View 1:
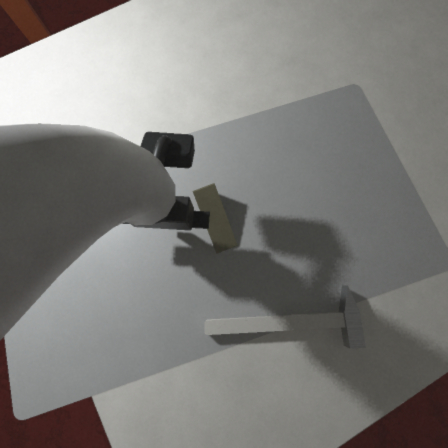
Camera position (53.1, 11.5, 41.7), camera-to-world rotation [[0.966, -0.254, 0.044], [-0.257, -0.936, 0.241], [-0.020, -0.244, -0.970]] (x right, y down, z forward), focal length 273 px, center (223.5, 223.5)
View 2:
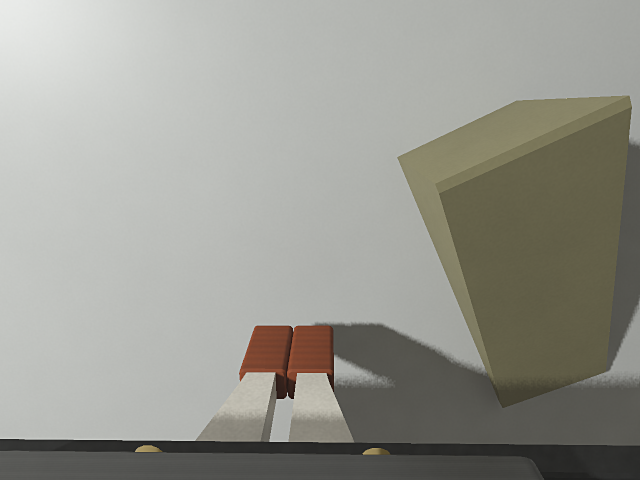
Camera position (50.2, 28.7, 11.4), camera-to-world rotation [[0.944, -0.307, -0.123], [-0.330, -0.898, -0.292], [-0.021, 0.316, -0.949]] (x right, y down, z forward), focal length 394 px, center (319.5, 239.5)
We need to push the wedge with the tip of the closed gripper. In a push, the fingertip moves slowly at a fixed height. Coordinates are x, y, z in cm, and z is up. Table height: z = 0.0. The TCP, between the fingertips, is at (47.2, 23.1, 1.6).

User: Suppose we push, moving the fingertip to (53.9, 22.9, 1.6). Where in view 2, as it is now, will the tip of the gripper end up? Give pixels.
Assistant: (530, 276)

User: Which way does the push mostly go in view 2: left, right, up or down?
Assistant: right

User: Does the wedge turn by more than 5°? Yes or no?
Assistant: Yes
